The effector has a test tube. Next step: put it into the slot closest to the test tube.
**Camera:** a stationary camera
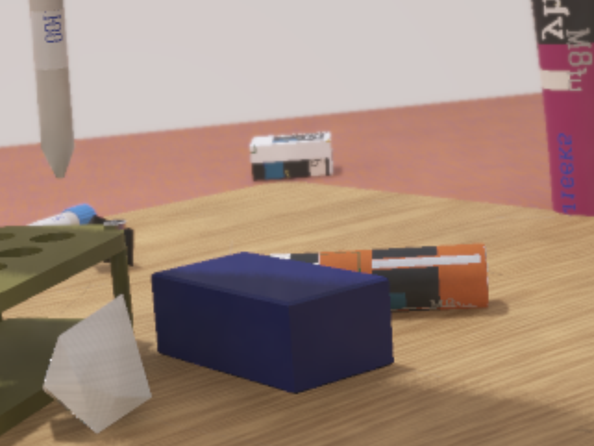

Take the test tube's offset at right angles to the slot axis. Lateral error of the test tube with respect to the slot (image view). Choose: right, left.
Right
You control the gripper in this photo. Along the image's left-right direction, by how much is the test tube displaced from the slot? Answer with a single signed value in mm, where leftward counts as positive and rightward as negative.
-3.9 mm
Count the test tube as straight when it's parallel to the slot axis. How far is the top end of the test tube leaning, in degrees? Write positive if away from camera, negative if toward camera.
-6.5°
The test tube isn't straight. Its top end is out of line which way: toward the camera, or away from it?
toward
